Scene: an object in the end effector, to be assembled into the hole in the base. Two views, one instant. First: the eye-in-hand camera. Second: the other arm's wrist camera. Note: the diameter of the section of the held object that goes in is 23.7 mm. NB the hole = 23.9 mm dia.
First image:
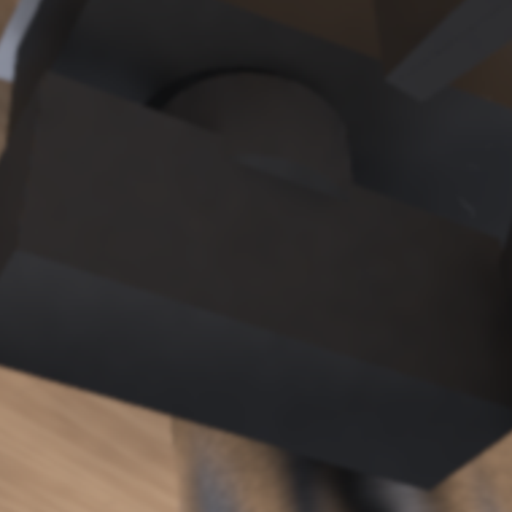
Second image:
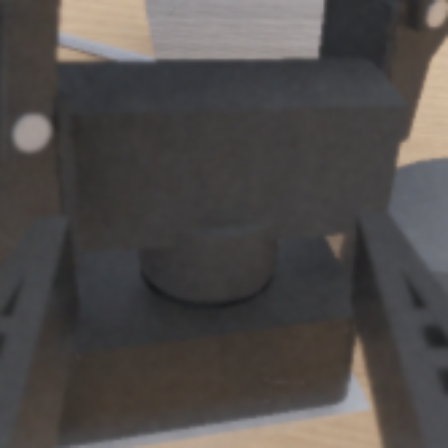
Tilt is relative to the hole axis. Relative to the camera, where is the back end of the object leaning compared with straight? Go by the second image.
Away from the camera
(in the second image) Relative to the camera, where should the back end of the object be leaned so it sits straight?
Toward the camera
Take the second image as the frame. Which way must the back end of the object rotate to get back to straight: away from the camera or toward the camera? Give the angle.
Toward the camera, 2°
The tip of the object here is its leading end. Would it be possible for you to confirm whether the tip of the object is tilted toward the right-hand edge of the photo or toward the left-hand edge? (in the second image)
It is tilted toward the left-hand edge.
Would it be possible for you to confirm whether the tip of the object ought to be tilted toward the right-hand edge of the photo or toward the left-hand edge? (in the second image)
It ought to be tilted toward the right-hand edge.
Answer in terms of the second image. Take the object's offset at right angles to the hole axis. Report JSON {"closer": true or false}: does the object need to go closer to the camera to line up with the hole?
{"closer": false}
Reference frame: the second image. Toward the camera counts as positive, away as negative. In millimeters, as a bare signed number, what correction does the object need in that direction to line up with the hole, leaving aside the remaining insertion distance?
-3.0
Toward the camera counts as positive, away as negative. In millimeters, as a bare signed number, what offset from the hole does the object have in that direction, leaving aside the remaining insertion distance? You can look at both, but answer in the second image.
3.0
